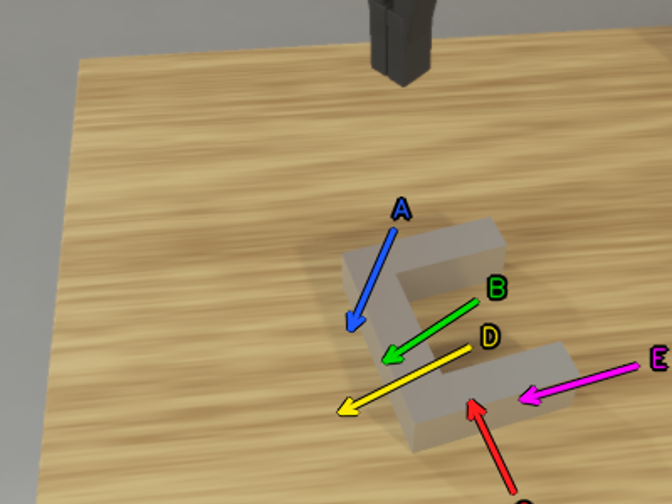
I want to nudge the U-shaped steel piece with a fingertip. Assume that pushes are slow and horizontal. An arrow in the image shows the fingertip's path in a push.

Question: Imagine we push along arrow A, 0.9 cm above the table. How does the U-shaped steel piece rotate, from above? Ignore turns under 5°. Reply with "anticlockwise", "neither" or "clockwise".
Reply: anticlockwise
